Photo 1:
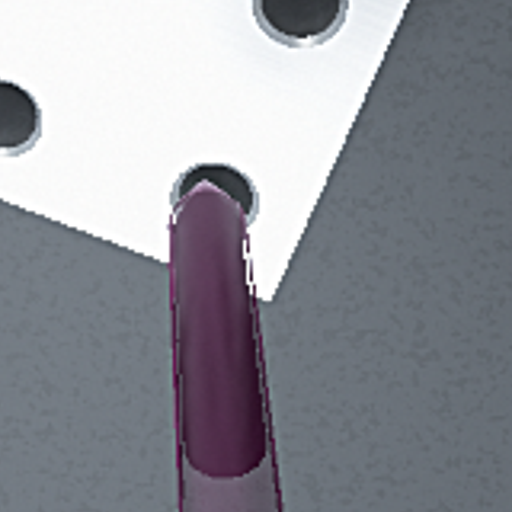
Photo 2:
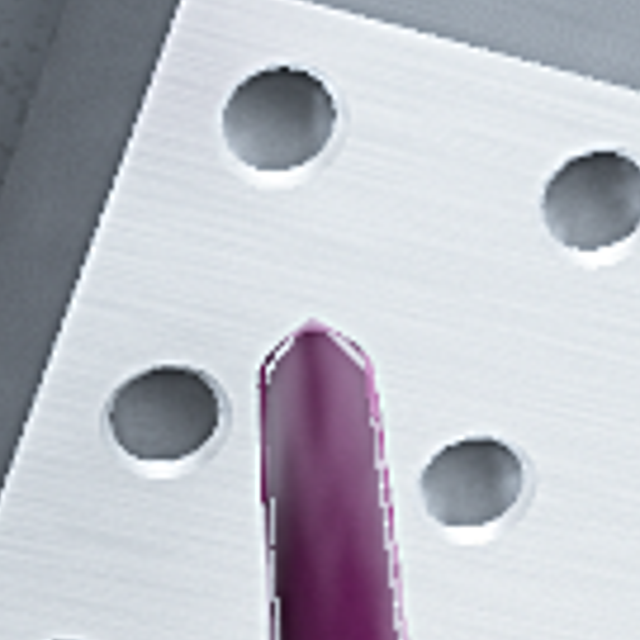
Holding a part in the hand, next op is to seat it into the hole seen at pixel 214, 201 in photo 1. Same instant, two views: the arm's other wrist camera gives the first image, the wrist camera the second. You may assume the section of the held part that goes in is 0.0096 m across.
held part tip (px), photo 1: x=204, y=189
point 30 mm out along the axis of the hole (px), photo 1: x=189, y=324
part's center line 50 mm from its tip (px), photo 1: x=225, y=446
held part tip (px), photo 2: x=312, y=330
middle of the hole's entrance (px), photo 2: x=281, y=125
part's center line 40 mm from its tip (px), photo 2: x=336, y=618
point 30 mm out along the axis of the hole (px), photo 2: x=349, y=292
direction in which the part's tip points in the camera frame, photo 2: [0.00, -0.40, 0.92]
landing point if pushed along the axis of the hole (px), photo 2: x=277, y=236
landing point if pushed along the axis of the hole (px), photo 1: x=217, y=128
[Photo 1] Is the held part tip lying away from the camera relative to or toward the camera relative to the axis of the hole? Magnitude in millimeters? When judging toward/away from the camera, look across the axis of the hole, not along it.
toward, 10.9 mm
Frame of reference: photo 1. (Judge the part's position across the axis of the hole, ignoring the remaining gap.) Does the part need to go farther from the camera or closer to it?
Farther from the camera, by 10.9 mm.
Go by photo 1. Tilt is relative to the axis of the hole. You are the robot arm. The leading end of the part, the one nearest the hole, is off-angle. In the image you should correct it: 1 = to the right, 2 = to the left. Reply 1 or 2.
1
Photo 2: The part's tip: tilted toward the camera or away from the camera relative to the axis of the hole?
away
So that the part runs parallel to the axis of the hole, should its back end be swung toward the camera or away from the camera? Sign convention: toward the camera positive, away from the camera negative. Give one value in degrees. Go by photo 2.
-4
